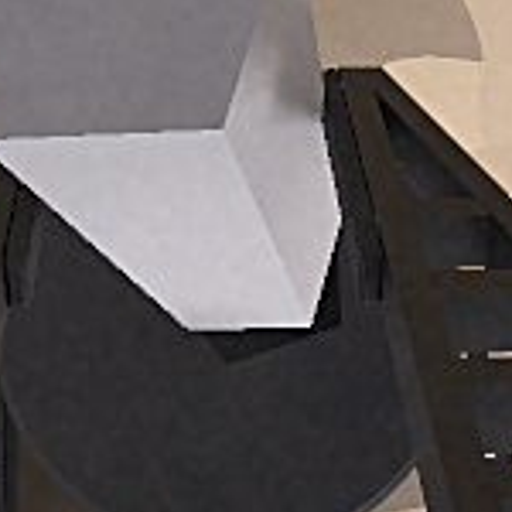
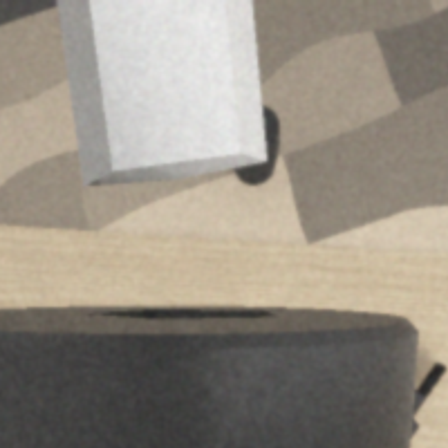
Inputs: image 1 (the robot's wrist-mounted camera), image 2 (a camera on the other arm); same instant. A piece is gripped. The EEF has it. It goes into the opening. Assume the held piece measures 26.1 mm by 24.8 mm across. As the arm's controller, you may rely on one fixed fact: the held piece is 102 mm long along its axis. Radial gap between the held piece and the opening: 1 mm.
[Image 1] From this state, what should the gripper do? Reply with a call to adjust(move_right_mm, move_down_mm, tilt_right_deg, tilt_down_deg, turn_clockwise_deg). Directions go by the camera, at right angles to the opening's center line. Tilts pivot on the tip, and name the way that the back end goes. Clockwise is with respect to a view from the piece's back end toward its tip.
adjust(1.9, -0.2, 7, 0, -18)
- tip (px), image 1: (247, 245)
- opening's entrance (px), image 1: (256, 266)
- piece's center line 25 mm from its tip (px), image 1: (227, 207)
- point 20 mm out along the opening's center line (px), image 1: (262, 242)
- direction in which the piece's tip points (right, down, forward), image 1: [0.15, 0.27, 0.95]
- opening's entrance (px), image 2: (187, 313)
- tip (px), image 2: (175, 170)
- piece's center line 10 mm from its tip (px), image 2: (165, 91)
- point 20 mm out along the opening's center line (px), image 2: (188, 163)
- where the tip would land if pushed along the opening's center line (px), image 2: (174, 313)
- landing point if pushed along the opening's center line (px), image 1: (243, 267)

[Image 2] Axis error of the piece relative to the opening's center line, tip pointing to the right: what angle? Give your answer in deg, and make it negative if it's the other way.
+7

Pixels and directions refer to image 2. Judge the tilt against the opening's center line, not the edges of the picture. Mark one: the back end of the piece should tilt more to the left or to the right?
right
